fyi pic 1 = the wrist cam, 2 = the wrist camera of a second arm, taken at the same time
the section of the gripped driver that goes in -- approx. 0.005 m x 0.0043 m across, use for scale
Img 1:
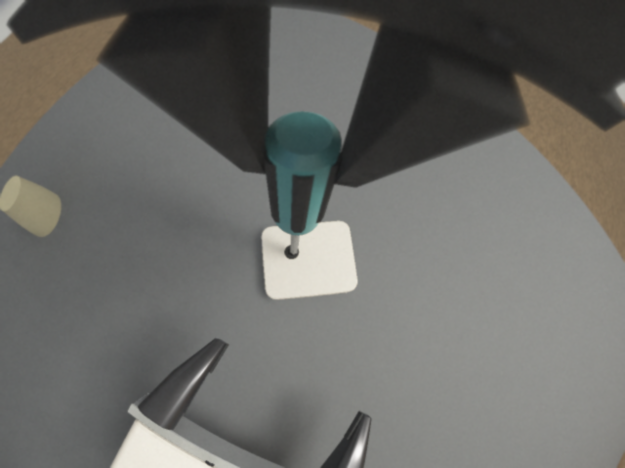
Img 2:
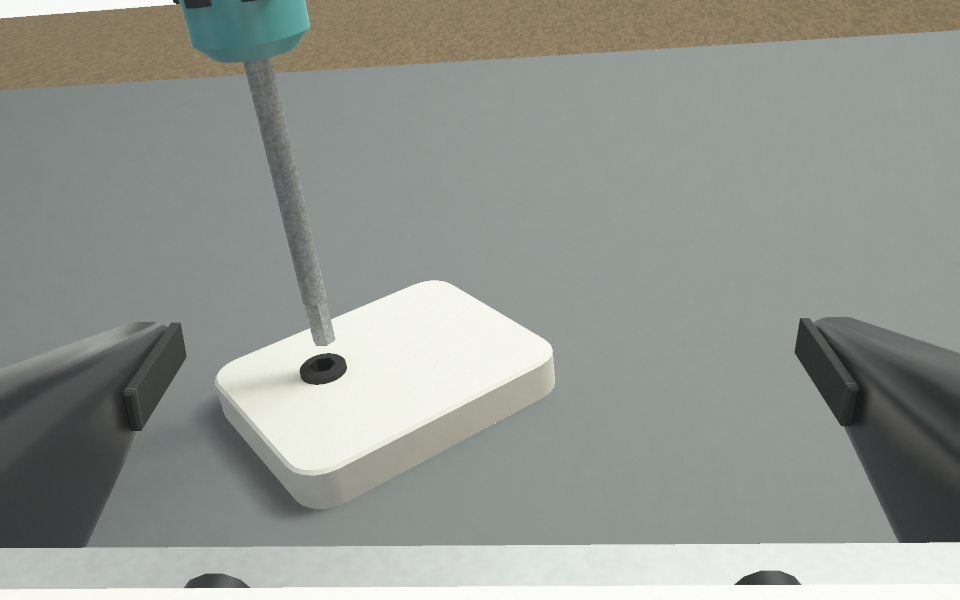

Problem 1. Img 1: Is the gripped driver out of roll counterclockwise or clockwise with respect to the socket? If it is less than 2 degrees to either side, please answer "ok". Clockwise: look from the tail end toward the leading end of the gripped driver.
clockwise

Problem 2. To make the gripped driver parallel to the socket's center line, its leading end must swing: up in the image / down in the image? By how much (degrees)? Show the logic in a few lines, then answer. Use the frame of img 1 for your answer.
Leading end at (294, 250)
50 mm back along its center line: (296, 223)
If it were straight, that would be at (296, 226)
The difference has a component of 2.6 px up in the image
At about 1.97 px/mm, that's 2.6 / 1.97 = 1.3 mm
Its tail end leans asin(1.3 / 50) = 1° that way, so its leading end points down in the image
Answer: up, 1 degree

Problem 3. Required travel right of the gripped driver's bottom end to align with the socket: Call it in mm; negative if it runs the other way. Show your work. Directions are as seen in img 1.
Leading end at (294, 250), socket at (291, 251)
Gap along the axis ≈ 5.7 mm
Pushed straight in, it lands at (293, 252)
Its miss has a component of 2.1 px right
Scale that way ≈ 1.5 px/mm
Offset = 2.1 / 1.5 = 1.4 mm
Answer: -1.4
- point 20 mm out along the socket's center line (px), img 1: (292, 244)
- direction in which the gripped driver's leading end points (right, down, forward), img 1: [-0.06, 0.33, 0.94]
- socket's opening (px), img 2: (322, 364)
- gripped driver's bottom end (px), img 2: (324, 341)
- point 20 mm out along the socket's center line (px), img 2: (303, 282)
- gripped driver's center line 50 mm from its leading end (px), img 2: (269, 110)
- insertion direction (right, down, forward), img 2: [0.10, 0.87, 0.49]
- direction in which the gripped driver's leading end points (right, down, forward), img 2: [0.12, 0.87, 0.47]
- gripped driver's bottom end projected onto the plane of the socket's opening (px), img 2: (329, 364)

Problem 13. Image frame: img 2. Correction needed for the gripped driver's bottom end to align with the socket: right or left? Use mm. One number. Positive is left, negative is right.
1.6
